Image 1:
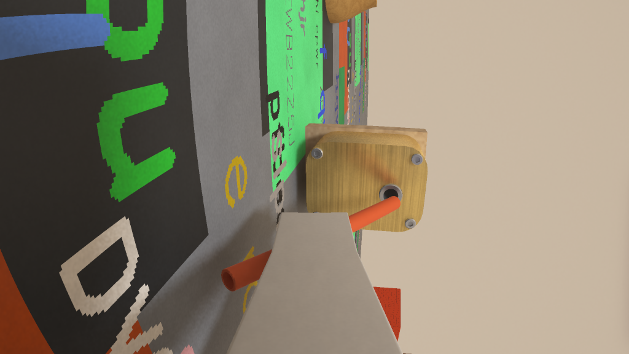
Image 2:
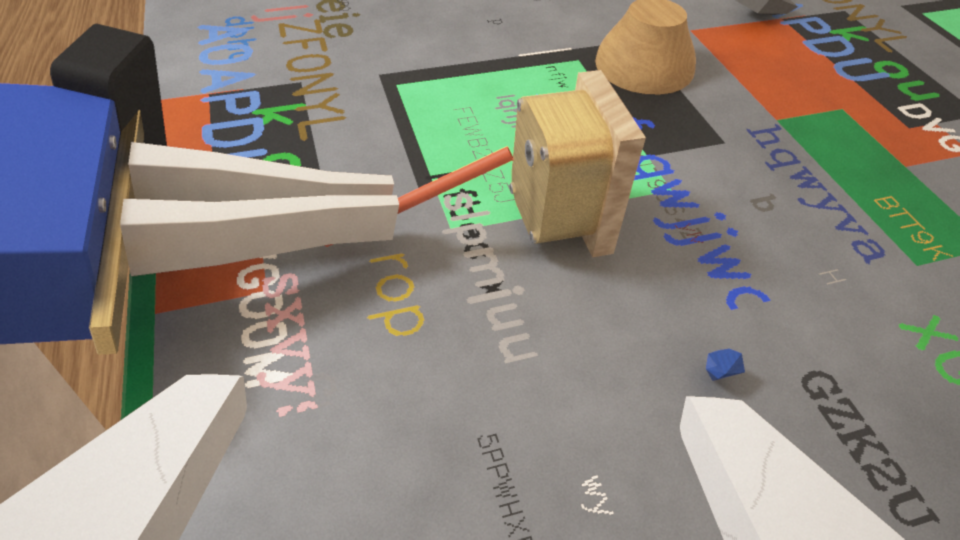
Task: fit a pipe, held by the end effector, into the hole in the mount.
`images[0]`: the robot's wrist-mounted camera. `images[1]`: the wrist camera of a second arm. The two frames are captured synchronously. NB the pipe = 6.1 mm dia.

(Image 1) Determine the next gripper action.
Tilt the pipe's rear end 27.1 degrees right and 9.4 degrees away from the camera, pivoting on its leading end. Move the pipe 1.5 mm left. Then push it straight in.
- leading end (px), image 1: x=394, y=202
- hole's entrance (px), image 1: x=390, y=195
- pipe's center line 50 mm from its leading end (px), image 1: x=324, y=236
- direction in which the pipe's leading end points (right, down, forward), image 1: [0.63, -0.16, 0.76]
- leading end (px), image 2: x=510, y=153
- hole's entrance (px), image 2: x=528, y=153
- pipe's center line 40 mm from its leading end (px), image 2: x=423, y=194
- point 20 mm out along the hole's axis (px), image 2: x=480, y=160
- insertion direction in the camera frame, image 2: [0.97, -0.16, 0.19]
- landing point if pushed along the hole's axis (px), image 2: x=529, y=150
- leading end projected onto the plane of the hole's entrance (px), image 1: x=394, y=196
